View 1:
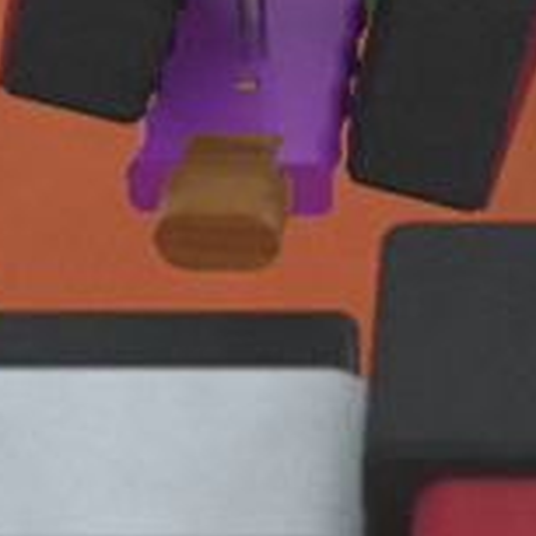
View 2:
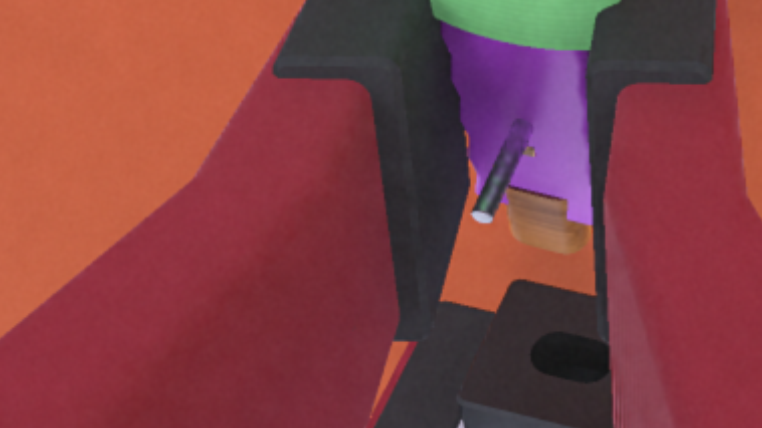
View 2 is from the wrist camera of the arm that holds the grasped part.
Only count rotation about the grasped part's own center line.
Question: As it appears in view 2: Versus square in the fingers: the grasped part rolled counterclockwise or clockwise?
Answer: Clockwise
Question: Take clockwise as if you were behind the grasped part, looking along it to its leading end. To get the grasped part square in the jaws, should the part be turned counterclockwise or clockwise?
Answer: Counterclockwise
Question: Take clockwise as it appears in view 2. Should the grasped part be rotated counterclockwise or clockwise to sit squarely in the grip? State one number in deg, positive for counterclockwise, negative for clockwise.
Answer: 15
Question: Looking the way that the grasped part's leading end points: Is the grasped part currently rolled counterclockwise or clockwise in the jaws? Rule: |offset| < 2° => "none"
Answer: Clockwise
